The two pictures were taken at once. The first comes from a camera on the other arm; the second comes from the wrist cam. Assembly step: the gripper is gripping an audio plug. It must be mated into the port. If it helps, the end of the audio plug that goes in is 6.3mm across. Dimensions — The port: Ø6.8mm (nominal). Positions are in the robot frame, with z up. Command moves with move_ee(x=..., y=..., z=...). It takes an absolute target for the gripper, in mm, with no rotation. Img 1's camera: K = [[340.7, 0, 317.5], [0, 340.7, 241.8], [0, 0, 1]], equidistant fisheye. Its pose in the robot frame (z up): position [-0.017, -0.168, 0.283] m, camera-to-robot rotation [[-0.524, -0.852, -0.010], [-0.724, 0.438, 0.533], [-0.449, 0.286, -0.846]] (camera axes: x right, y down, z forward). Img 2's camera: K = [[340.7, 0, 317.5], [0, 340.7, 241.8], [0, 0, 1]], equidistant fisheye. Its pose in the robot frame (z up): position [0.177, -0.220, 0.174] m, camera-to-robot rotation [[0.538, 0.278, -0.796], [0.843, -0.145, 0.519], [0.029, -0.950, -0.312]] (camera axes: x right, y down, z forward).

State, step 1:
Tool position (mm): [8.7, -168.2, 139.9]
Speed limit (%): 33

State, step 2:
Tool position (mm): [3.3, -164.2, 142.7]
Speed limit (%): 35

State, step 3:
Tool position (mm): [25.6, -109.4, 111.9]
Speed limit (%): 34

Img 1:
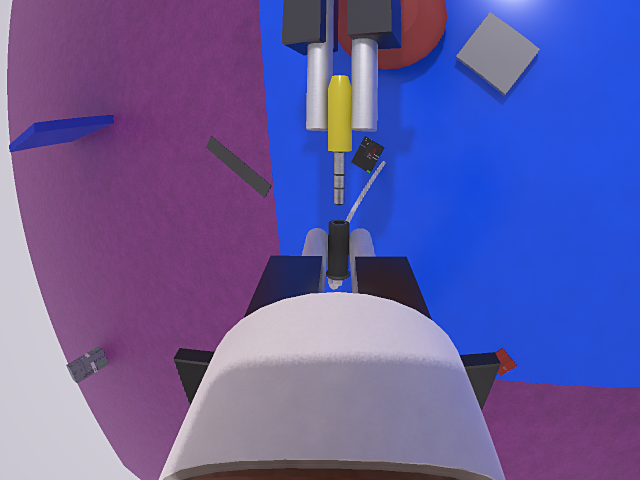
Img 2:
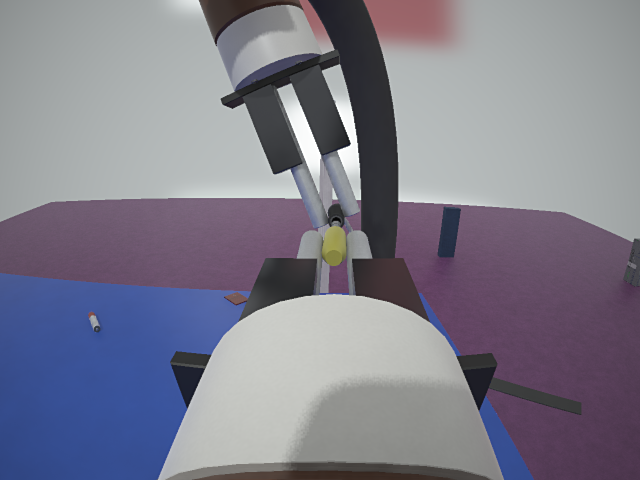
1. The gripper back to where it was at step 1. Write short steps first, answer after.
Now at [25.6, -109.4, 111.9]
Move by [-16.9, -58.8, 28.0]
x: 25.6 - 16.9 = 8.7
y: -109.4 - 58.8 = -168.2
z: 111.9 + 28.0 = 139.9
Answer: move_ee(x=8.7, y=-168.2, z=139.9)
